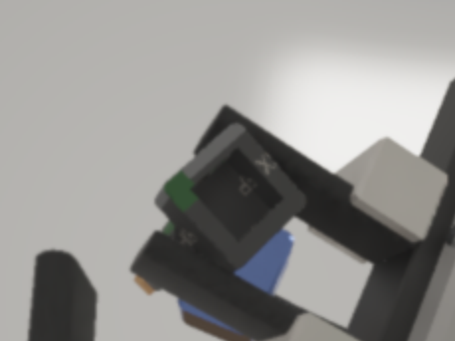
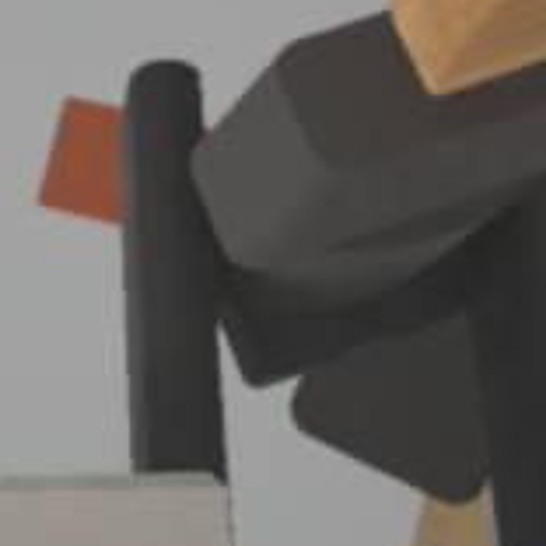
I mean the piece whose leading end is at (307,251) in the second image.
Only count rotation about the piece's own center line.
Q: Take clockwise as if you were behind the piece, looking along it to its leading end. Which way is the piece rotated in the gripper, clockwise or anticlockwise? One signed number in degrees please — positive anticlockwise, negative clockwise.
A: 18

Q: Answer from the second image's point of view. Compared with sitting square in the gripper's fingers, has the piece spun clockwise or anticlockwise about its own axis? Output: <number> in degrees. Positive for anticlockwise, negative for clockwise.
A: 18

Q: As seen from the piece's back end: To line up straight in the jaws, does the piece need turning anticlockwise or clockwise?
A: Clockwise
